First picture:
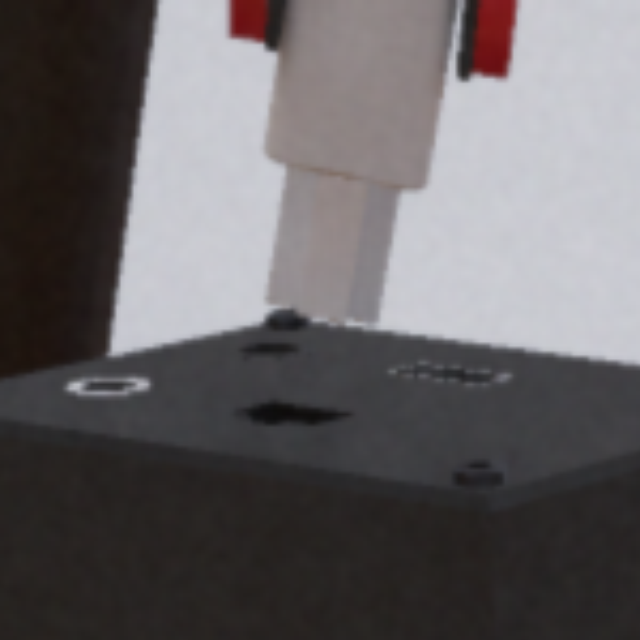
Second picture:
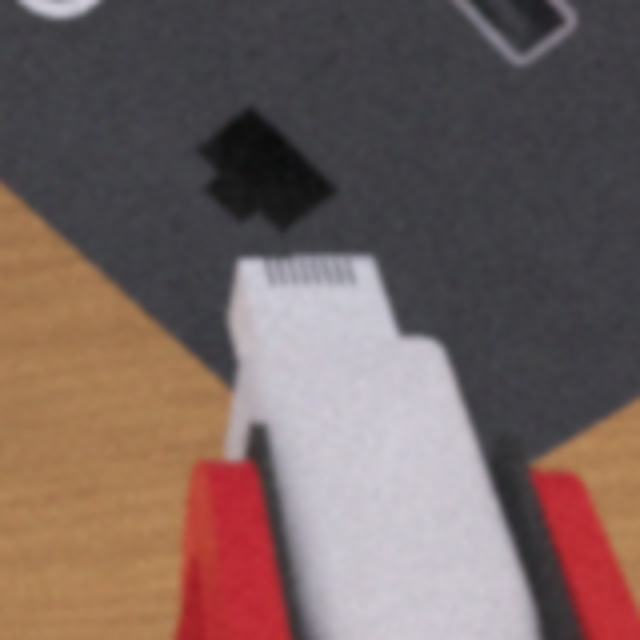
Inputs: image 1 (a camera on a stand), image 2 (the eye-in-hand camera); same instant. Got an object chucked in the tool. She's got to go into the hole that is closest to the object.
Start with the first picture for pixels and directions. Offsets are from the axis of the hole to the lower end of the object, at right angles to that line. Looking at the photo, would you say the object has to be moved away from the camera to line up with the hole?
Yes
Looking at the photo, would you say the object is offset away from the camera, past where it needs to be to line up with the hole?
No
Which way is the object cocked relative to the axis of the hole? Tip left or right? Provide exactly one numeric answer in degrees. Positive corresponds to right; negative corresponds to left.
-13
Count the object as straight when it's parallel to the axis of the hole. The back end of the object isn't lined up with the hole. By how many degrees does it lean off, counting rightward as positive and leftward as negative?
+13°
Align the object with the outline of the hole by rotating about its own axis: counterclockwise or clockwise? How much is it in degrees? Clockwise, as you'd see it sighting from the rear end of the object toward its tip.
40° clockwise
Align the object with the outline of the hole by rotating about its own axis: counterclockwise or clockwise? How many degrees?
40° clockwise
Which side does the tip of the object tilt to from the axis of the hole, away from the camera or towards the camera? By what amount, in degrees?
4° away
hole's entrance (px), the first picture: [292, 413]
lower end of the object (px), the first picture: [322, 307]
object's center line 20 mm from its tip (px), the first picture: [353, 116]
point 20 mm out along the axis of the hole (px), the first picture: [279, 221]
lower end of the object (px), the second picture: [299, 287]
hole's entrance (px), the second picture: [267, 170]
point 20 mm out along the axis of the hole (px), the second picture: [255, 294]
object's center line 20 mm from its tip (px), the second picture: [343, 442]
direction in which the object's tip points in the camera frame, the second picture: [-0.06, -0.72, 0.69]
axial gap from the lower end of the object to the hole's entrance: 12 mm
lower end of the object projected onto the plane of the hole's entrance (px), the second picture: [304, 215]
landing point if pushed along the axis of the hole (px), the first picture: [329, 420]
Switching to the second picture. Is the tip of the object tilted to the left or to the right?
The tip is tilted to the left.
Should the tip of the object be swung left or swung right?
It should be swung right.
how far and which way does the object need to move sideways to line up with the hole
4 mm left
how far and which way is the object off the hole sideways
4 mm right
